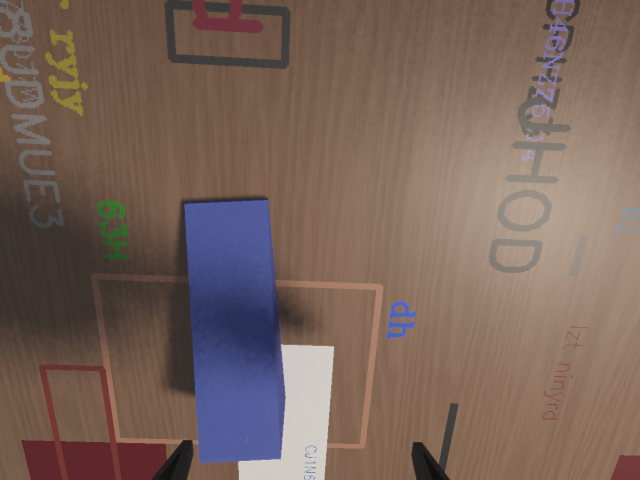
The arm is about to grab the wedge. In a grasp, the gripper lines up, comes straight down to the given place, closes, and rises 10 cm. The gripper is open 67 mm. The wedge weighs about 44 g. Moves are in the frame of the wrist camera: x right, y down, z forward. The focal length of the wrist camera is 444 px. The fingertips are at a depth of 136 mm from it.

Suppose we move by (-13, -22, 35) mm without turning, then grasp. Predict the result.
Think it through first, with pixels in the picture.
Open fingertips: (184, 347) and (358, 350)
Their height above the table: 11 mm
Way in: clear.
The fingers overlap it by 12 mm from their tips.
Width at the pads: 29 mm
Once gripped, the pads press on it head-on.
Weight: about 44 g
Center of mass: (239, 351), 2 mm horizontally from the middle of where it's gripped
The pads can hold that.
Answer: It's held firmly, and lifts cleanly.
